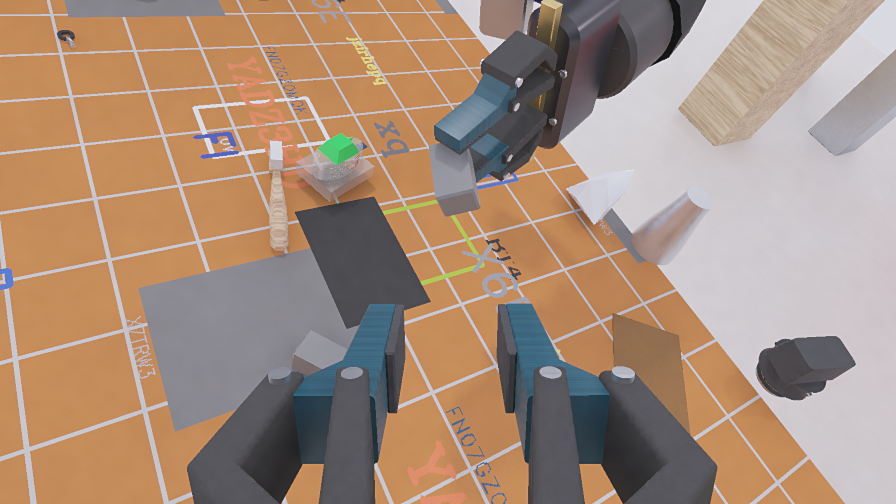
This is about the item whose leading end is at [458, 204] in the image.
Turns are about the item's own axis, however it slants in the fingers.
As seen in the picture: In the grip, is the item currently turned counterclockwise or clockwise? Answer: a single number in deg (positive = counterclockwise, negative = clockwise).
15

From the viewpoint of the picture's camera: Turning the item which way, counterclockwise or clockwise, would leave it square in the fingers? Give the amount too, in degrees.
clockwise, 15 degrees

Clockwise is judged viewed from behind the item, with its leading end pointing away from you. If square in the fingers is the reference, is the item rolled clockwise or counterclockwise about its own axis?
clockwise
